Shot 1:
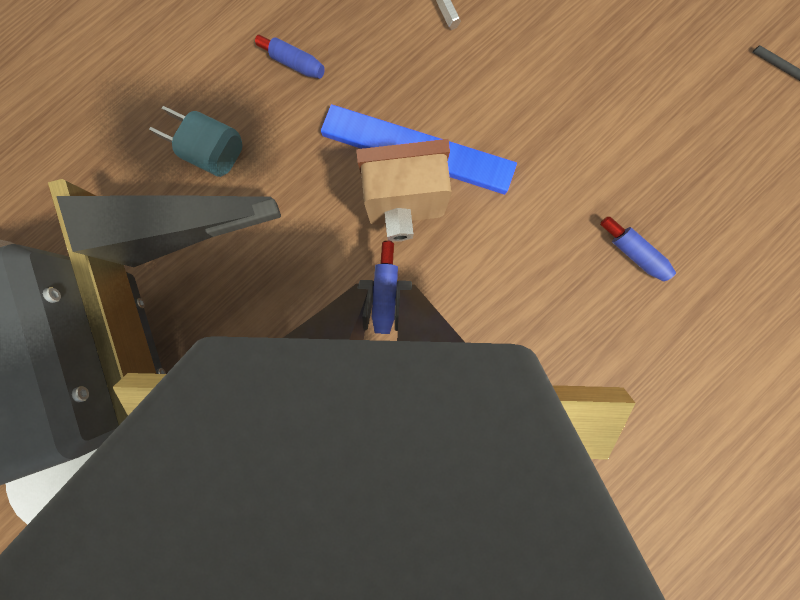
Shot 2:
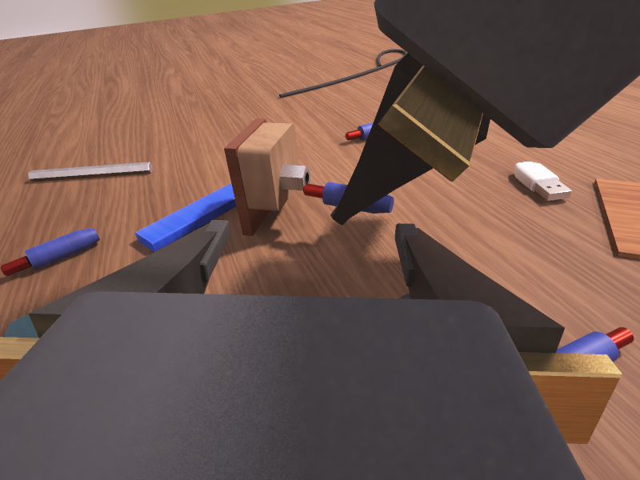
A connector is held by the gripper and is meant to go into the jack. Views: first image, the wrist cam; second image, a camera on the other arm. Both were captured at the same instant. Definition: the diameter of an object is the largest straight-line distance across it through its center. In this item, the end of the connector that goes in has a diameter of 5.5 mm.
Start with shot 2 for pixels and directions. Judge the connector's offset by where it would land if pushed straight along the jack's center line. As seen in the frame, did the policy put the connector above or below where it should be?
Below

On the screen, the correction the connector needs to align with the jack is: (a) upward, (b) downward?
(a) upward

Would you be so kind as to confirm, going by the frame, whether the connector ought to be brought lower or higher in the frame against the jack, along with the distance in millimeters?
Higher, 4.7 mm

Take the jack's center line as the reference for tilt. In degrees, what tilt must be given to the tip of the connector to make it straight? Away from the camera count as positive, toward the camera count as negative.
-8.1°

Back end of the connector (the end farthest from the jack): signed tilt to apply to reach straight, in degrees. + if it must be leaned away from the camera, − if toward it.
8.1°

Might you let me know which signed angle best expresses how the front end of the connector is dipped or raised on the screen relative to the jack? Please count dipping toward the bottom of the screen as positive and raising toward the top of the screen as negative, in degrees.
-5.3°

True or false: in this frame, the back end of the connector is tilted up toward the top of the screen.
False

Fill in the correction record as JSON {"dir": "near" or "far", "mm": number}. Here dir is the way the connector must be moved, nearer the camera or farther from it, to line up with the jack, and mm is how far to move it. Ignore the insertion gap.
{"dir": "far", "mm": 3.6}

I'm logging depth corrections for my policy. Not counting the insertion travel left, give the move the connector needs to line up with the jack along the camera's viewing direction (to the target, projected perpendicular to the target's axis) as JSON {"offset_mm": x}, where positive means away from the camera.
{"offset_mm": 3.6}

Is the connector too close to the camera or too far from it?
Too close
